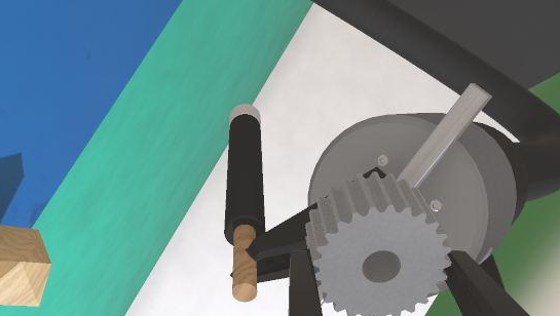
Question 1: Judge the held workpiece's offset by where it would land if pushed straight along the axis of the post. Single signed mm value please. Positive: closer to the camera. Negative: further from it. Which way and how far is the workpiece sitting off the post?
32.3

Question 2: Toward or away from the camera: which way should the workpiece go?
Away from the camera

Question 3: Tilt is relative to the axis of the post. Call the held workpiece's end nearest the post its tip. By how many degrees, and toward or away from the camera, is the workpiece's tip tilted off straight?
6 degrees, away from the camera.

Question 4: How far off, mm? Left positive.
-31.6 mm

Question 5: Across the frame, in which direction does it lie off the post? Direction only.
right

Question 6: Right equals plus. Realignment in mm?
-31.6 mm
